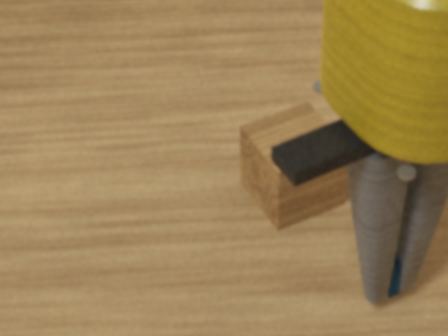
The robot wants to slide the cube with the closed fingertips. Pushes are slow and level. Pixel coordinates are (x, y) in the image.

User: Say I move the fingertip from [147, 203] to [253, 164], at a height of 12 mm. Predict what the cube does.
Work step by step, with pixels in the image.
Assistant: In the image, it goes mostly right.
The center of mass is at [293, 165]. Projected to the push's height, it's at [293, 170].
The push's line passes above the center of mass.
Pushing right, above the center of mass, turns it clockwise.
Answer: It slides, and turns clockwise by about 30° (seen from above).
